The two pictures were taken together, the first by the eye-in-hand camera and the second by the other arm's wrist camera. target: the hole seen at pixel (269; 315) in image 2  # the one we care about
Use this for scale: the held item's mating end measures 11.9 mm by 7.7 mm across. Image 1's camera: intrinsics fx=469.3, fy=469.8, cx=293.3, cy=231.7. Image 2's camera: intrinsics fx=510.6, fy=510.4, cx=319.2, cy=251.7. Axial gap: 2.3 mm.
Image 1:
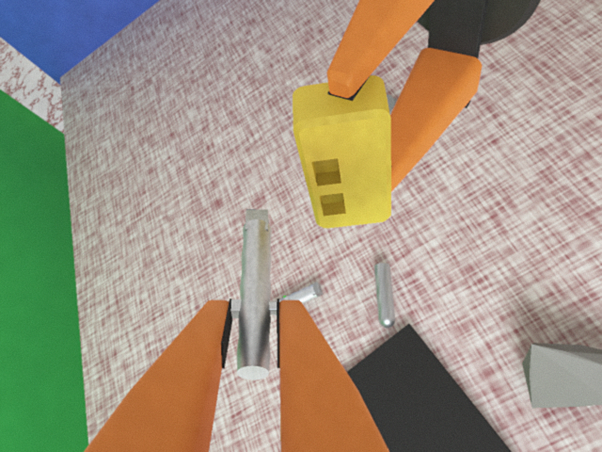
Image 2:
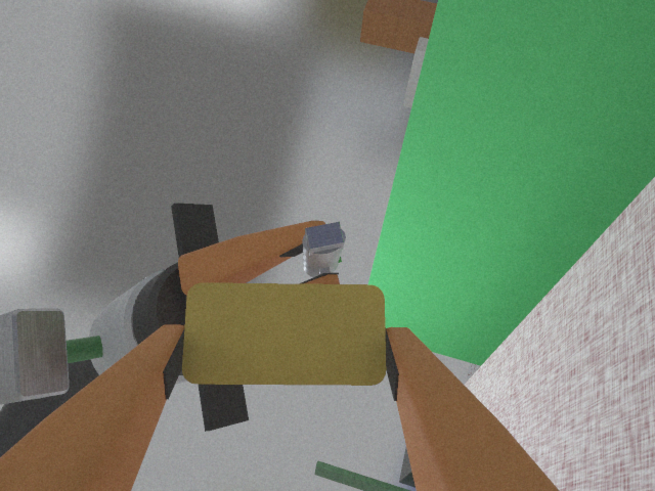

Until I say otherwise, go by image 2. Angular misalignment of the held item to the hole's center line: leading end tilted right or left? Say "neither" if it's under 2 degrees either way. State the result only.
neither

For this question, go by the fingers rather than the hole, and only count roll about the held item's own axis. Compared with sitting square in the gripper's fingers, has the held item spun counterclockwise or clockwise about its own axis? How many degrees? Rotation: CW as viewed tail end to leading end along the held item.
0 degrees

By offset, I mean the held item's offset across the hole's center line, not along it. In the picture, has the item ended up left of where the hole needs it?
No

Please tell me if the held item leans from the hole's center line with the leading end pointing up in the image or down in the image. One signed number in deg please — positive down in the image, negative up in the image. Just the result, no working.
0

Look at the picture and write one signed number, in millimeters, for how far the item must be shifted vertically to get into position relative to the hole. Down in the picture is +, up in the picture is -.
+27.1 mm

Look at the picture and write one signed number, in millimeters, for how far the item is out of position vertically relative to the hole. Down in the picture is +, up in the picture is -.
-27.1 mm

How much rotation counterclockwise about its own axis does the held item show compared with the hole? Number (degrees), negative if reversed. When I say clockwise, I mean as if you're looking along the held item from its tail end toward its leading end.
-12
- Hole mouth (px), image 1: [326, 172]
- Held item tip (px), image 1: [257, 218]
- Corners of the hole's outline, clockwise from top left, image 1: [311, 161], [337, 158], [341, 183], [316, 186]
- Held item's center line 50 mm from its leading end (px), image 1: [253, 355]
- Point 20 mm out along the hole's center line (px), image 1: [330, 224]
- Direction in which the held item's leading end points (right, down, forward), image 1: [-0.02, -0.84, 0.54]
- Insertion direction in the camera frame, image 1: [-0.02, -0.84, 0.54]
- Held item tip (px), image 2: [324, 235]
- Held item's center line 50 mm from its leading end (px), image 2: [320, 264]
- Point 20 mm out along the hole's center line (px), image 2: [273, 321]
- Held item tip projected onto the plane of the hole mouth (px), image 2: [324, 233]
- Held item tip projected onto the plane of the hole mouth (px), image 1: [257, 213]

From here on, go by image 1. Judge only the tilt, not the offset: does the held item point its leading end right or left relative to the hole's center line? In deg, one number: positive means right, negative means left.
0

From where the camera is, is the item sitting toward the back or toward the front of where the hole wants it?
back

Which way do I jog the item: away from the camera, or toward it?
toward
